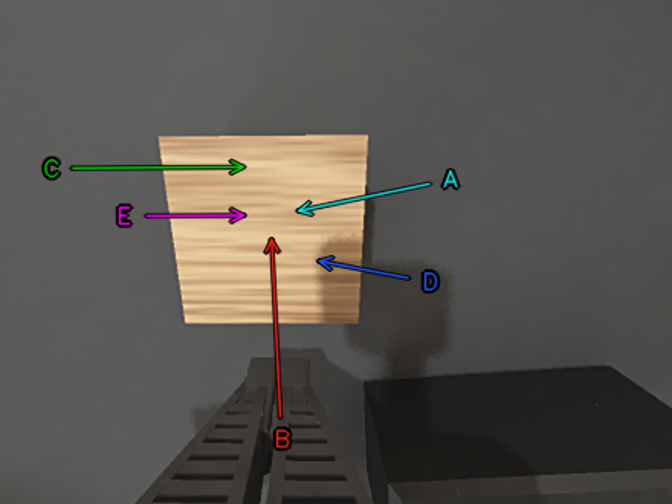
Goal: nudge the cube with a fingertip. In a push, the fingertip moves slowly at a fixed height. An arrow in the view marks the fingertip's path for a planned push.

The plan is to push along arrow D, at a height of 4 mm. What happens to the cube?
It slides, and turns clockwise by about 25° (seen from above).
